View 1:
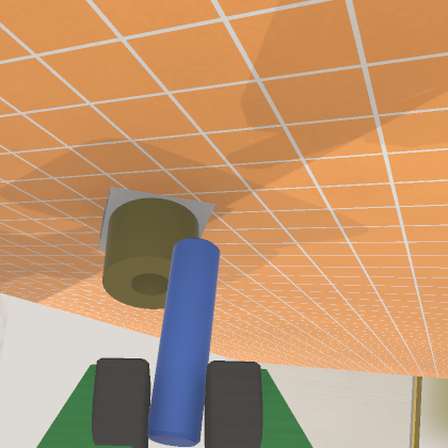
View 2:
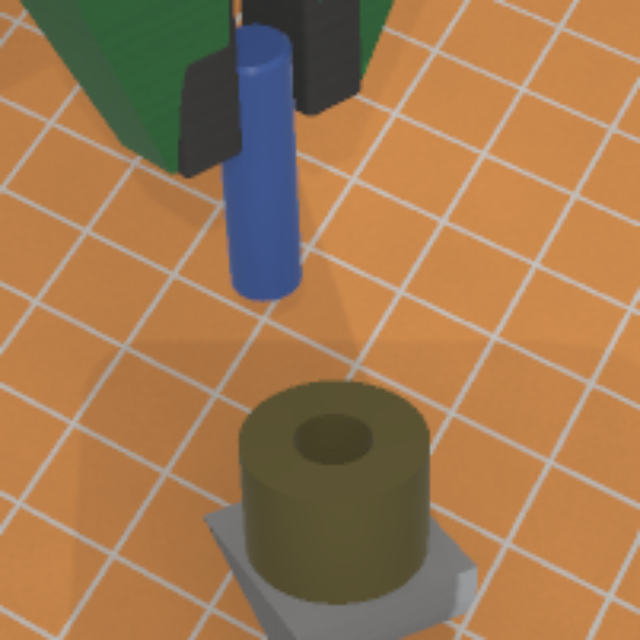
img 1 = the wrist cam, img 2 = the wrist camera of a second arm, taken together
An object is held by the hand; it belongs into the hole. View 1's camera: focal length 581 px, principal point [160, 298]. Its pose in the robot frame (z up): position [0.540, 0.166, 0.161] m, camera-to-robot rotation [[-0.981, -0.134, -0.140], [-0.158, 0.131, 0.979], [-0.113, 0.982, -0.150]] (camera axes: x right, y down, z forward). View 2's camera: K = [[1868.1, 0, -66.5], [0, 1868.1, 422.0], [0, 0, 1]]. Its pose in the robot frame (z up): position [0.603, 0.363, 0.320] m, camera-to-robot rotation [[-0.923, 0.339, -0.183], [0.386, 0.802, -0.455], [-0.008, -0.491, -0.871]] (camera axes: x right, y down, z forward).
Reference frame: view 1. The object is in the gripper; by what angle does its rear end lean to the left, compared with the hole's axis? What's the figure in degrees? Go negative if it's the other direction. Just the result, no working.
6

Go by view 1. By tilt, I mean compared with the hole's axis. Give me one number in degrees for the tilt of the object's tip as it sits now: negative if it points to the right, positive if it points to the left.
-6°

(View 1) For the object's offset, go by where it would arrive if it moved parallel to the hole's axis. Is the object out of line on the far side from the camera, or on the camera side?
On the camera side, 22 mm.

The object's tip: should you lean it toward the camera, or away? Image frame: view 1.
away

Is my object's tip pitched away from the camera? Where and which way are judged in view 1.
No.

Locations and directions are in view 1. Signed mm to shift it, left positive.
9 mm

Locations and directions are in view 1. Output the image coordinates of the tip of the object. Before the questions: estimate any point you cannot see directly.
[197, 248]

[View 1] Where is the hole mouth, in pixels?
[150, 284]

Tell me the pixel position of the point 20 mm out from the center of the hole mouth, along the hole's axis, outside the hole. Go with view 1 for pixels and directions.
[145, 370]

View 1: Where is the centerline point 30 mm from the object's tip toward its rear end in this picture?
[176, 415]

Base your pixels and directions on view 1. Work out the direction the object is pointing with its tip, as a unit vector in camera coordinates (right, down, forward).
[0.14, -0.90, 0.42]

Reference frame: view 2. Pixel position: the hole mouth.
[333, 439]

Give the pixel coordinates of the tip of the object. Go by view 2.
[266, 280]

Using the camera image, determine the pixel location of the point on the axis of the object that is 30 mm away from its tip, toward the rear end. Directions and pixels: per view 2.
[252, 76]

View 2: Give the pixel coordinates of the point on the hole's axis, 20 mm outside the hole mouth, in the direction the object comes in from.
[329, 291]

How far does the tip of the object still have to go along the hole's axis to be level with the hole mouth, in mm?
6 mm

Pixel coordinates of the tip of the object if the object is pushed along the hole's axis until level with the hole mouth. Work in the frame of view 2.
[268, 320]

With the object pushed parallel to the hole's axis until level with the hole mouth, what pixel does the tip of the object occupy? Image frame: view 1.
[197, 222]

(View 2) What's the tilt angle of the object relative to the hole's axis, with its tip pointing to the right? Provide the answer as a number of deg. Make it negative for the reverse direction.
0

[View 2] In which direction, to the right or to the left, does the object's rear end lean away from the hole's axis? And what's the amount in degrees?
0°
